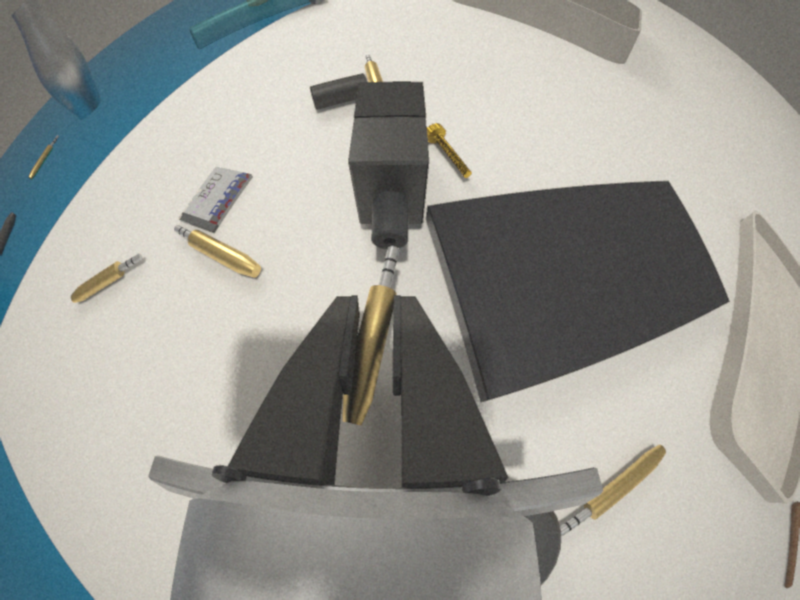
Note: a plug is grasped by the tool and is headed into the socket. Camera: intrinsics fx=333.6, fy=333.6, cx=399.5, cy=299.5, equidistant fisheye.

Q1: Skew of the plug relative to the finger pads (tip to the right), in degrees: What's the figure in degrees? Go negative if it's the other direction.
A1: 12
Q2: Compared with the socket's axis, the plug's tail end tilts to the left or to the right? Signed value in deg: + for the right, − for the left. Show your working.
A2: Tip at x=393, y=248
50 mm back along its center line: x=352, y=420
If it were straight, that would be at x=392, y=425
The difference has a component of 40.4 px to the left
At about 3.95 px/mm, that's 40.4 / 3.95 = 10.2 mm
Its tail end leans asin(10.2 / 50) = 12° that way, so its tip points to the right
So: -12
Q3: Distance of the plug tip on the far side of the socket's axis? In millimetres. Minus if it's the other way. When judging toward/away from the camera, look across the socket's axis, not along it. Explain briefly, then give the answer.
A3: Tip at x=393, y=248, socket at x=389, y=241
Gap along the axis ≈ 3.2 mm
Pushed straight in, it lands at x=394, y=238
Its miss has a component of 2.6 px nearer to the camera
Scale that way ≈ 1.7 px/mm
Offset = 2.6 / 1.7 = 1.5 mm
So: -1.5
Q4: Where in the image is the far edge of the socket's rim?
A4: x=389, y=244
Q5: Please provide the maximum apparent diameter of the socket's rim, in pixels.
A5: 13 px
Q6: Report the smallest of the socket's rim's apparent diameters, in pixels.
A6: 7 px
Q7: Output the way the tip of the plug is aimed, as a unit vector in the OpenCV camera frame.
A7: [0.20, -0.92, 0.35]
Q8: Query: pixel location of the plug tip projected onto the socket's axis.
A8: x=389, y=250
